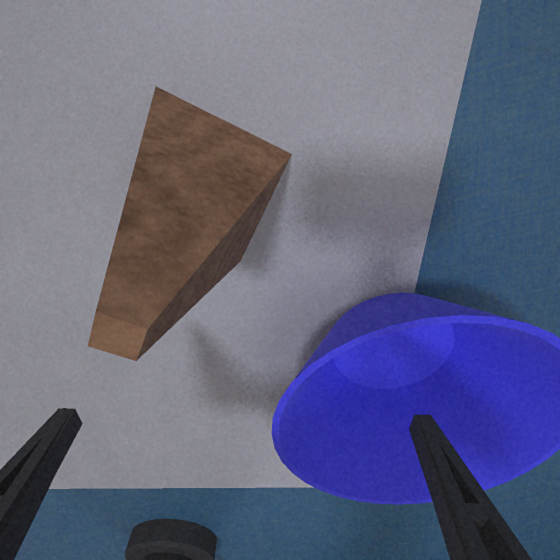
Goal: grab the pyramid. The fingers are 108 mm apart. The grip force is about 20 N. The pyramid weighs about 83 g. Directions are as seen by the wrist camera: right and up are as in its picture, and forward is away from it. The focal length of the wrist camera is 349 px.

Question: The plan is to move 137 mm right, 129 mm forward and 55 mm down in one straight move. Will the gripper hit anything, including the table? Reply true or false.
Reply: true

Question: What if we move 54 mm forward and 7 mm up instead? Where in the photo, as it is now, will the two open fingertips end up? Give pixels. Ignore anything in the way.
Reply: [143, 358] and [369, 362]

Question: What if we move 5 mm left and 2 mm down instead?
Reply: [64, 421] and [396, 427]

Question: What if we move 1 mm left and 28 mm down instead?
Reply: [75, 501] and [407, 507]

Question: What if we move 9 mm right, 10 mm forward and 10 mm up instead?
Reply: [121, 377] and [426, 383]
